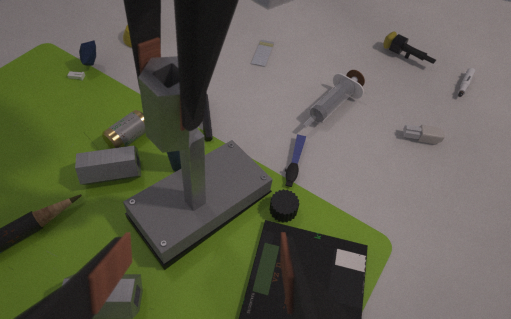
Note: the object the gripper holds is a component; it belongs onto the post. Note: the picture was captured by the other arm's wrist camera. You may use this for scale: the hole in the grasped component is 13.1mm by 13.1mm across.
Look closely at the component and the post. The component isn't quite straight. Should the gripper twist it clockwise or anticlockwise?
clockwise
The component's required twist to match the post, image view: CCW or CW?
CW
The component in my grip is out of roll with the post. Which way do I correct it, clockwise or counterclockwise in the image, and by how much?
Clockwise, by 5°.
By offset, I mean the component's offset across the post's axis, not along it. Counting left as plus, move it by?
-11 mm
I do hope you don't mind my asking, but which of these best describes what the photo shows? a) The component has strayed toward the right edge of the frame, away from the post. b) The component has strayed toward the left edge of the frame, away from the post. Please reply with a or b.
b
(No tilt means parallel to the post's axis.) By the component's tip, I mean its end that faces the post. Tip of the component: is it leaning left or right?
Left.
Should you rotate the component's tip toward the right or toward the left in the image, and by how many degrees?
Toward the right, 3°
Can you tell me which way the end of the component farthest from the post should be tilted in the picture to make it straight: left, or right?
Left
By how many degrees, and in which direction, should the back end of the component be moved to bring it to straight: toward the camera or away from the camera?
6°, away from the camera
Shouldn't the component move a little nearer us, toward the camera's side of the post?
No
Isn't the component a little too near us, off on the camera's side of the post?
Yes
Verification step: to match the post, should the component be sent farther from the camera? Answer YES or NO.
YES
